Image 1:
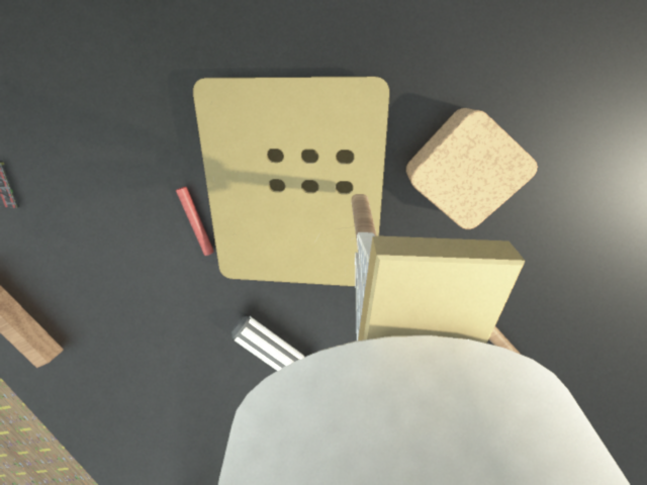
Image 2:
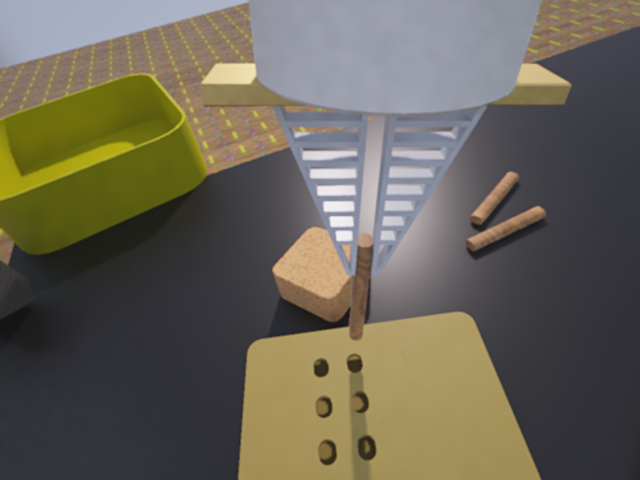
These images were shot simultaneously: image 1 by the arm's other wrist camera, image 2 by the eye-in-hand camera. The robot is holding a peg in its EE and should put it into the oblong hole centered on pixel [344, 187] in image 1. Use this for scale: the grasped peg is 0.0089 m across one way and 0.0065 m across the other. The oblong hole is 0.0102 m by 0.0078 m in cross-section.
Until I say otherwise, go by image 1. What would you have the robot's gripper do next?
Tilt the peg's back end 6.7° to the left and 8.2° nearer to the camera, pivoting on its tip. Twist it 2.8° anticlockwise, as seen from its back end. Shift the peg 9.0 mm to the left and 1.9 mm nearer to the camera. Then slide it straight in.
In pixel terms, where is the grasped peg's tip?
(359, 199)
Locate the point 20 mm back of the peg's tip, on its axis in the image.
(363, 218)
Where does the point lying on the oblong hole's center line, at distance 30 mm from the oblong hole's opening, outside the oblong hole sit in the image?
(340, 204)
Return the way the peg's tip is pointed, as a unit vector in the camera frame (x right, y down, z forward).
[0.02, -0.55, 0.83]
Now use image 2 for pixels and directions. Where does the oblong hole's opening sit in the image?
(354, 363)
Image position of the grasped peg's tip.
(355, 333)
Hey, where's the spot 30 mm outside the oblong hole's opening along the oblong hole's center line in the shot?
(349, 330)
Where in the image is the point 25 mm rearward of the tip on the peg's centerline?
(359, 297)
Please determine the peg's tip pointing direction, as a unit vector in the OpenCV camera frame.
[0.00, 0.78, 0.62]
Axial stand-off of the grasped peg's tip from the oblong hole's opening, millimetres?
12.5 mm
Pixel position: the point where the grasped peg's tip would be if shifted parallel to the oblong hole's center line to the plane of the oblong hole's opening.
(357, 346)
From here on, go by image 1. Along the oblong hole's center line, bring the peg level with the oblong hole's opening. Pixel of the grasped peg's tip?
(360, 192)
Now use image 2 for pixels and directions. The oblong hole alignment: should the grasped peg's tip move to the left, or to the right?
left
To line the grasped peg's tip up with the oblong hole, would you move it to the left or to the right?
left
